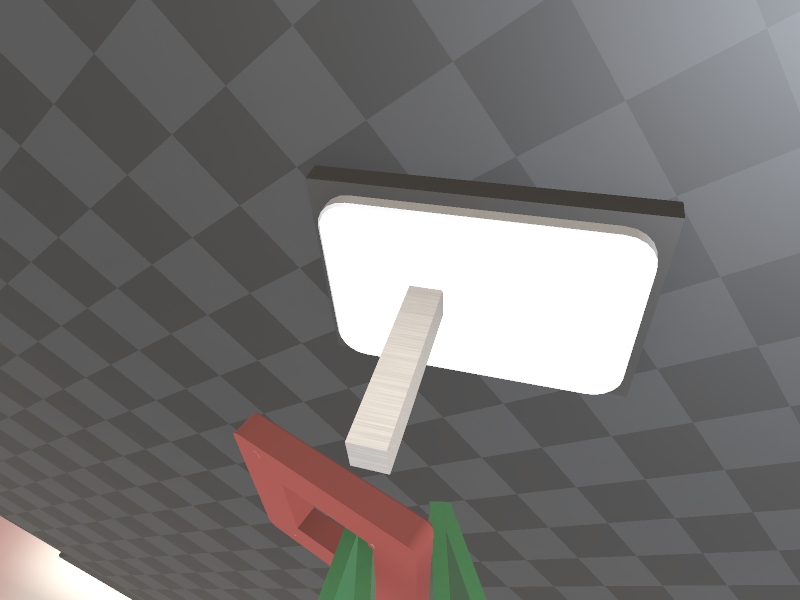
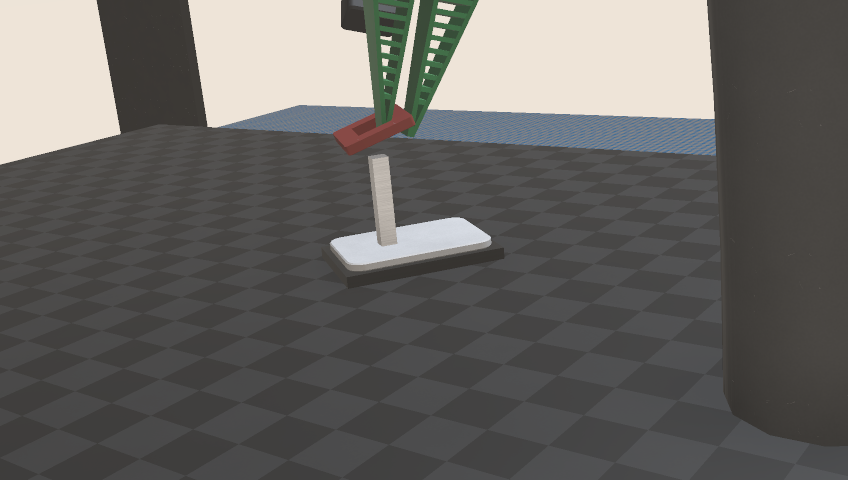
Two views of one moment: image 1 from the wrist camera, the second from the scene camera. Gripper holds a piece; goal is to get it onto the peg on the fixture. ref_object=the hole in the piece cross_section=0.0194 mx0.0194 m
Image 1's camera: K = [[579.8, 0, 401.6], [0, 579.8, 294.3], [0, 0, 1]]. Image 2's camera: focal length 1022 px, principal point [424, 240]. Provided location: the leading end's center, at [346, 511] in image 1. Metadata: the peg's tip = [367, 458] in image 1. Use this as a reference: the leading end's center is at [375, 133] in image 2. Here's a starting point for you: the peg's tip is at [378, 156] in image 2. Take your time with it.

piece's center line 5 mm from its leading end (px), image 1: [330, 533]
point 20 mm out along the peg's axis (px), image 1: [333, 551]
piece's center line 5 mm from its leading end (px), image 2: [371, 125]
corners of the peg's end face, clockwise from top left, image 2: [367, 156], [383, 153], [388, 156], [372, 159]
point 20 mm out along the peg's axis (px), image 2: [374, 119]
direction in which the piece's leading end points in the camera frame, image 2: [0.37, 0.85, 0.37]
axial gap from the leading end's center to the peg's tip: 0.0125 m
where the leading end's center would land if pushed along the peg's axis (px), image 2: [377, 156]
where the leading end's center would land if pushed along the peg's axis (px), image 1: [367, 456]
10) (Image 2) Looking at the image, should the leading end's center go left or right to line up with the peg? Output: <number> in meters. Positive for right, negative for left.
+0.0003
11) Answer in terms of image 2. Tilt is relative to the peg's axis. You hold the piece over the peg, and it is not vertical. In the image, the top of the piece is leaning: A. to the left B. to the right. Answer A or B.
A
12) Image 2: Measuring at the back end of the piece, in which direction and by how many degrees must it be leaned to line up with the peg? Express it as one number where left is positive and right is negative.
-17°
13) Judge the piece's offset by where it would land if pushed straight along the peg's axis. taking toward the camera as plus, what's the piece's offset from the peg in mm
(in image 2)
-0.9 mm
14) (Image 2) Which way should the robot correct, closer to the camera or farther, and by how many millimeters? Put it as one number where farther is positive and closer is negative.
-0.9 mm
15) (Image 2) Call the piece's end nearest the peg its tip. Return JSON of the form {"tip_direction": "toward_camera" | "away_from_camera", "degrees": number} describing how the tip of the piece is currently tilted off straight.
{"tip_direction": "away_from_camera", "degrees": 5}
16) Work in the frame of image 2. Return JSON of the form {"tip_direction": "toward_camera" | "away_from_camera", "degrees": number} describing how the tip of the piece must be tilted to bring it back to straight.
{"tip_direction": "toward_camera", "degrees": 5}
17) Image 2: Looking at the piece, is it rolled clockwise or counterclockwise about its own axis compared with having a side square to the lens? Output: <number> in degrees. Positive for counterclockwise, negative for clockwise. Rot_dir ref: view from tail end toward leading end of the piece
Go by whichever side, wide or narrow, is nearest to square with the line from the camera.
+7
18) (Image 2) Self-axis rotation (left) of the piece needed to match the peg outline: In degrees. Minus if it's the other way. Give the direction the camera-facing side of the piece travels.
-3
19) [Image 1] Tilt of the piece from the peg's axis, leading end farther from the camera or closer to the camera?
closer
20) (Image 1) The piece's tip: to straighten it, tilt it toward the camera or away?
Away, by 6°.
